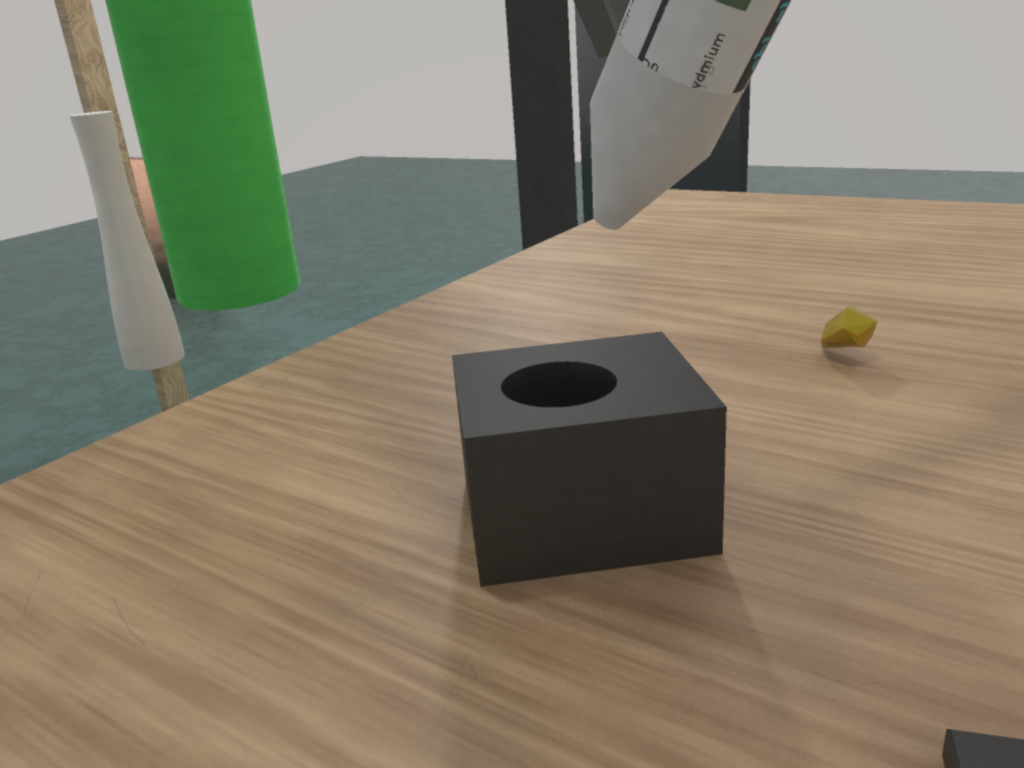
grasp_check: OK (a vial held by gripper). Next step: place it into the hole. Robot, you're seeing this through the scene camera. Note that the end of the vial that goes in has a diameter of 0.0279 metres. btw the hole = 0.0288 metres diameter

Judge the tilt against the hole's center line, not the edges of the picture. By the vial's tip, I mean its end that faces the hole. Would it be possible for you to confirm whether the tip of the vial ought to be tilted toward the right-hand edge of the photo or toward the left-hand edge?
It ought to be tilted toward the right-hand edge.
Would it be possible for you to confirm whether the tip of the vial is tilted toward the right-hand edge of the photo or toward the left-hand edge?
It is tilted toward the left-hand edge.
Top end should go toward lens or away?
away
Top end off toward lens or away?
toward
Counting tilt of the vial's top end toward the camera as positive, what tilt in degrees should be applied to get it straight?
-21°
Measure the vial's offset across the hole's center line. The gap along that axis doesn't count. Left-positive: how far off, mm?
-13 mm
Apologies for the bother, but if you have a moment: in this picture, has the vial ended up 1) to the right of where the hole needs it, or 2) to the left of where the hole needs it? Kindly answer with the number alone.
1
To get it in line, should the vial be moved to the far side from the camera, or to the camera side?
To the camera side, 5 mm.
